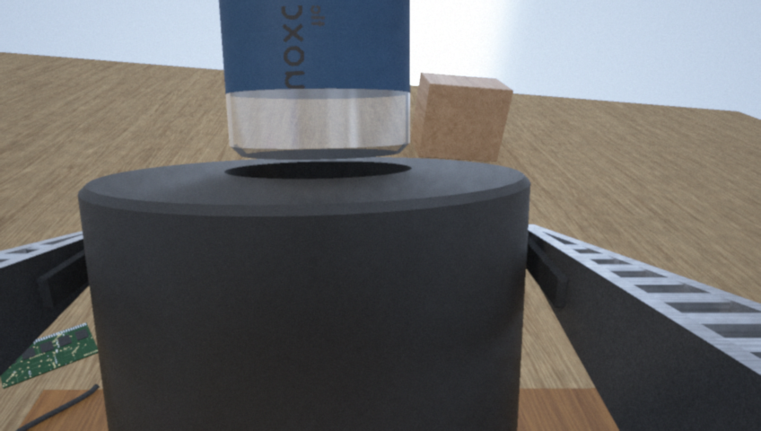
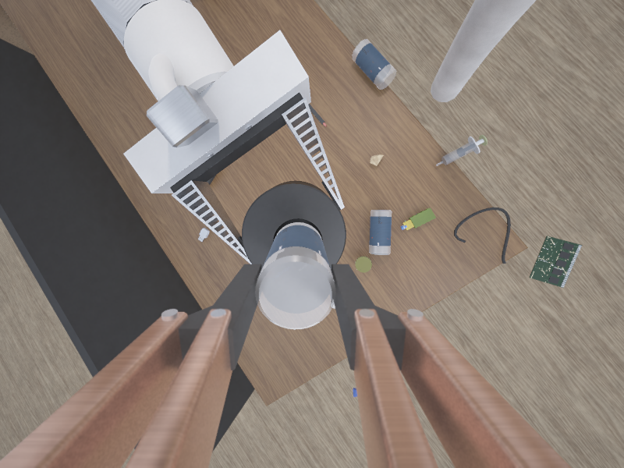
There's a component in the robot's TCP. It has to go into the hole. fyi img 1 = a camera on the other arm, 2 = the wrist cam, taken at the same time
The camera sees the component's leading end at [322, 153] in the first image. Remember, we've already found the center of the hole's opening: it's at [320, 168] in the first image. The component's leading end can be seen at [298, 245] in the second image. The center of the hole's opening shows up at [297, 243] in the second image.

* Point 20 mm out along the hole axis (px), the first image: [316, 66]
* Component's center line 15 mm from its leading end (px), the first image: [319, 77]
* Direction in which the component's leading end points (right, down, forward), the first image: [0.01, 0.98, 0.19]
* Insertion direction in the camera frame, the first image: [0.01, 0.98, 0.19]
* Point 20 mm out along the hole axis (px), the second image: [297, 251]
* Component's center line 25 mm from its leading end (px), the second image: [297, 256]
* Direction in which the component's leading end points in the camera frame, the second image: [0.00, -0.24, 0.97]
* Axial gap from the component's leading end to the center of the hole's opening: 3.0 mm
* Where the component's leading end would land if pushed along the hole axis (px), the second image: [298, 244]
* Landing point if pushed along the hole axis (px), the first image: [322, 167]
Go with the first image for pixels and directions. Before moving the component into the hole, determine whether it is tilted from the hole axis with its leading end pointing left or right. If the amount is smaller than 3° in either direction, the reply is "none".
none
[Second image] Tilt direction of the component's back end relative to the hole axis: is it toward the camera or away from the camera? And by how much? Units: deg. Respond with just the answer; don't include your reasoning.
0°
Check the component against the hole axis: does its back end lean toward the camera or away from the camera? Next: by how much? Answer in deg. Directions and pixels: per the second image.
0°
